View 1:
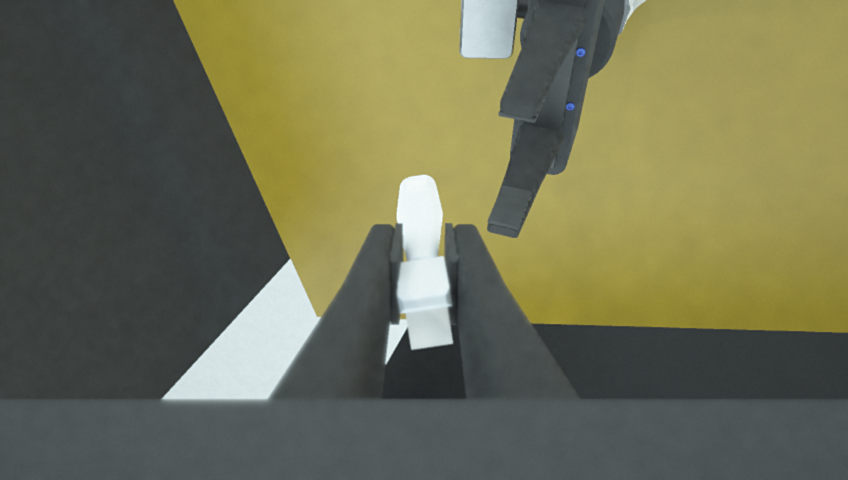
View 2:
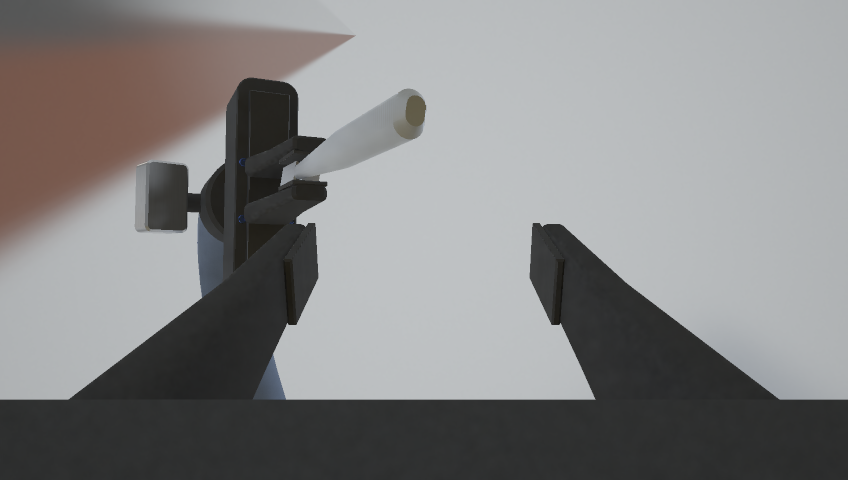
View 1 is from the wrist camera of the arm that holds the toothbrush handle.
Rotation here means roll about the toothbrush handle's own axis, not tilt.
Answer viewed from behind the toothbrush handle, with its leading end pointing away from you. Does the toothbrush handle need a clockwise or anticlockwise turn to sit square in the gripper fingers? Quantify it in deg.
9° clockwise
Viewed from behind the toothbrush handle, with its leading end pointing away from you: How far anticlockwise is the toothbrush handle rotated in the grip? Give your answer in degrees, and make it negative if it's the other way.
9
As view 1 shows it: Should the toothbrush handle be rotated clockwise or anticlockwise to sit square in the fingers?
Clockwise
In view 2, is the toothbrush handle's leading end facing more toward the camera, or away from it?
Toward
